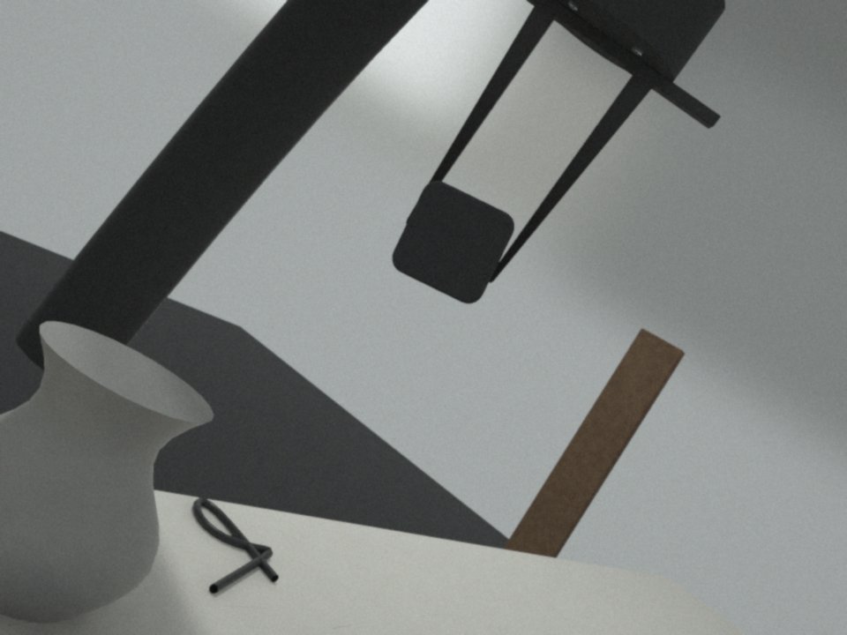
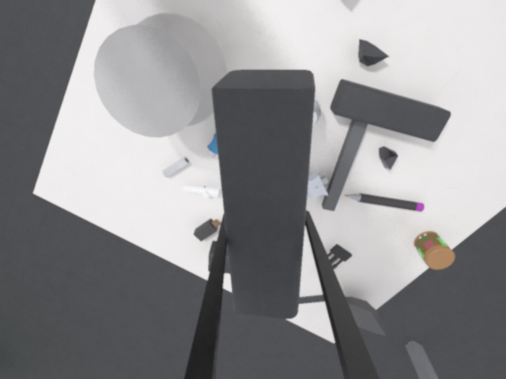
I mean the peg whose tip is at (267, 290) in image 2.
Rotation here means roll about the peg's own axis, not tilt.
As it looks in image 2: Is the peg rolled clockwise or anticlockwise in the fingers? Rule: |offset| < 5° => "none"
clockwise
